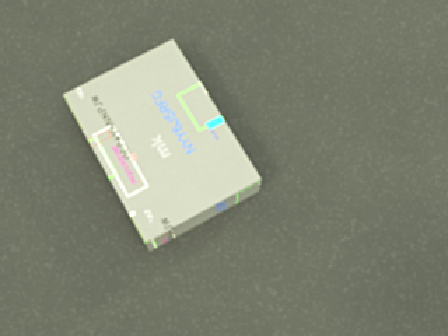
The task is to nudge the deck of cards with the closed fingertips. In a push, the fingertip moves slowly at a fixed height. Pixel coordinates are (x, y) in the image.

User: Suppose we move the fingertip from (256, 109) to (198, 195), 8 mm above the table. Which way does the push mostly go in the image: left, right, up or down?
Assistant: down

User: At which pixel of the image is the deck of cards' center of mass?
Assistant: (161, 143)

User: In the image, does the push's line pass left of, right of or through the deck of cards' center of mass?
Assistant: Right of it

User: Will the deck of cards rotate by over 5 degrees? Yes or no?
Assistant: Yes
